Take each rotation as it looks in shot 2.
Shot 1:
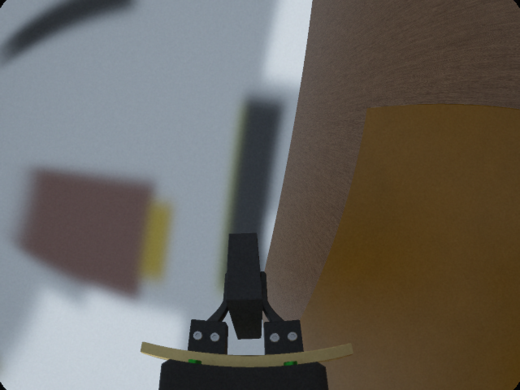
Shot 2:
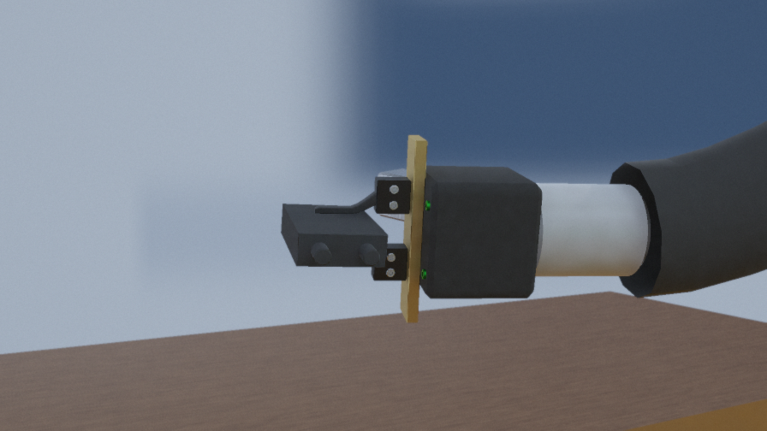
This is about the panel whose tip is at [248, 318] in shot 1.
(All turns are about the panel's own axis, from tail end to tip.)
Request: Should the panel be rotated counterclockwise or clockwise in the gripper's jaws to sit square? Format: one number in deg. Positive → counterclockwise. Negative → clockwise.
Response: 2.6

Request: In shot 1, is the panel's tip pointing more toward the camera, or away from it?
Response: away
